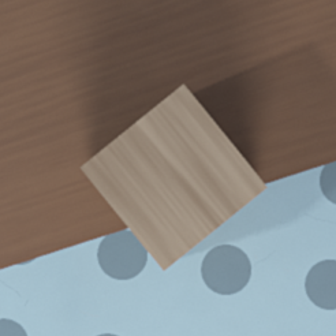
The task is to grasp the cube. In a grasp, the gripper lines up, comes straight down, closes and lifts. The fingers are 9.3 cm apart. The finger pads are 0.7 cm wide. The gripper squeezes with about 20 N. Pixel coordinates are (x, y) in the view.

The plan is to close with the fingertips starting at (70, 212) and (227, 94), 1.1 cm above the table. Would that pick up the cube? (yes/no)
yes
